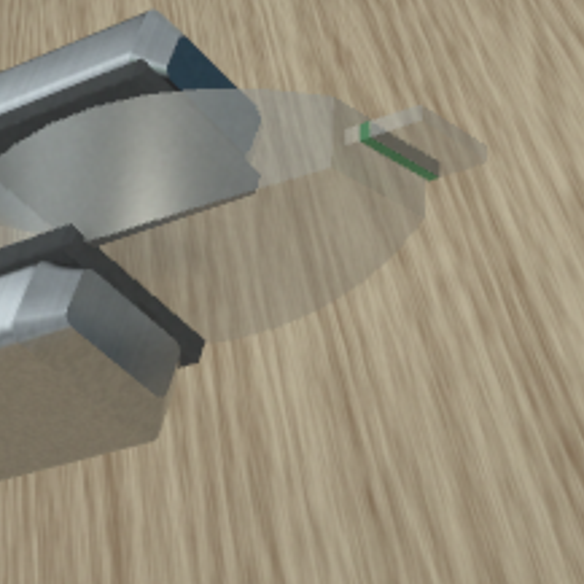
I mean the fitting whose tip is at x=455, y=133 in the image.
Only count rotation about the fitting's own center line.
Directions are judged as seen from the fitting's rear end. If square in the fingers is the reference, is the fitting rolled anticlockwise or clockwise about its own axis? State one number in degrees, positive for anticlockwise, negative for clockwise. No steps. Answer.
-18
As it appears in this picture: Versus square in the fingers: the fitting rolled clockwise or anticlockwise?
anticlockwise
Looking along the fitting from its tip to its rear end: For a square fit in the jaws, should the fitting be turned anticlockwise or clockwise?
clockwise
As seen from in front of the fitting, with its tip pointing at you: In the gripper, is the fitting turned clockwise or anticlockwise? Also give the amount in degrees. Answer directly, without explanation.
anticlockwise, 18°
